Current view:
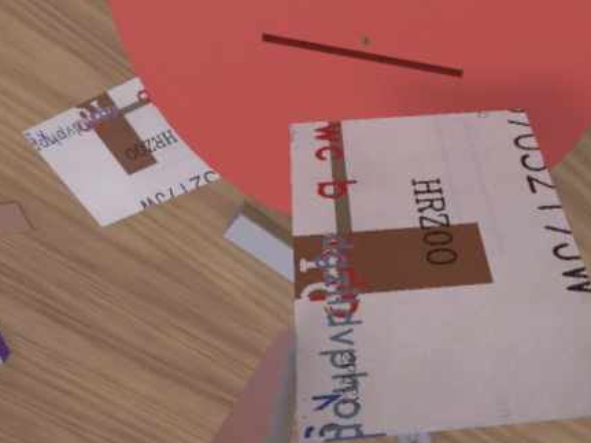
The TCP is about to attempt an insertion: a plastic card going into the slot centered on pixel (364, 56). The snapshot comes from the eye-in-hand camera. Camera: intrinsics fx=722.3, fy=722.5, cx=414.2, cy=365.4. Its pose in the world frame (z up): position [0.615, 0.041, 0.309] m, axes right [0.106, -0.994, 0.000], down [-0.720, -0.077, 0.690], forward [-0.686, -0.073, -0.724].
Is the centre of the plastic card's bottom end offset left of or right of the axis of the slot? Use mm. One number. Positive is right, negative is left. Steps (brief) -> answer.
Tip at (408, 117), slot at (364, 56)
Gap along the axis ≈ 41.1 mm
Pushed straight in, it lands at (409, 51)
Its miss has a component of 44.6 px right
Scale that way ≈ 3.68 px/mm
Offset = 44.6 / 3.68 = 12.1 mm
Answer: 12.1
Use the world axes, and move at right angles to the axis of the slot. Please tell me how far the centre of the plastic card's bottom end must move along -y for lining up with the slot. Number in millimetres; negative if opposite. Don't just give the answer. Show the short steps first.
Move right ≈ -12.1 mm, along [0.00, -1.00, 0.00]
Move farther from the camera ≈ 2.6 mm, along [-1.00, 0.00, 0.00]
y: -12.1 × -1.0 + 2.6 × 0.0 = 12.1 mm
Answer: -12.1
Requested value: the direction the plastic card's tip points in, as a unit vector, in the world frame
[0.12, 0.13, -0.98]
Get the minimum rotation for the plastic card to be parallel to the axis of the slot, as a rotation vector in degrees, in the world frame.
[-8, 7, 0]
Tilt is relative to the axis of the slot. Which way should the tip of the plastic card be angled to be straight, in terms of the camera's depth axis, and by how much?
Away from the camera, 7°
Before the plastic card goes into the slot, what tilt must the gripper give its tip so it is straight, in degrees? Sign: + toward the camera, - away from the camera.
-7°
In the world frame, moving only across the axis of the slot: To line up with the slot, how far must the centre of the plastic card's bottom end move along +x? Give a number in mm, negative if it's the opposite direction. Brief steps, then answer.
Move right ≈ -12.1 mm, along [0.00, -1.00, 0.00]
Move farther from the camera ≈ 2.6 mm, along [-1.00, 0.00, 0.00]
x: -12.1 × 0.0 + 2.6 × -1.0 = -2.6 mm
Answer: -2.6
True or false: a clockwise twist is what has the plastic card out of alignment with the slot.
False
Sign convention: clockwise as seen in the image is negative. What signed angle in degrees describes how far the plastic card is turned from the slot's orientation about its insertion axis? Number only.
10
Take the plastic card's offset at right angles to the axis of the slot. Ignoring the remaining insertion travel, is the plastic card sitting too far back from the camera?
No.
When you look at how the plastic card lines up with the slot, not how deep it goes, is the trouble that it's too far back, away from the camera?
No
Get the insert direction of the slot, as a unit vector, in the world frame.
[0.00, 0.00, -1.00]
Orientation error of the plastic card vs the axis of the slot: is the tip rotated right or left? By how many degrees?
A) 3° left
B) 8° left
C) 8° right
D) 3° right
B
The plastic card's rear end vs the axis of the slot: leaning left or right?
Right
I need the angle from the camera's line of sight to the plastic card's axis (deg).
33°
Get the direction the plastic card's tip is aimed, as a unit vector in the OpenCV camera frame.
[-0.12, -0.78, 0.62]
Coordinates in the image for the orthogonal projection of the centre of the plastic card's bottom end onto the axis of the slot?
(355, 123)
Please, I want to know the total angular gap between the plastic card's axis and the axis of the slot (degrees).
10°
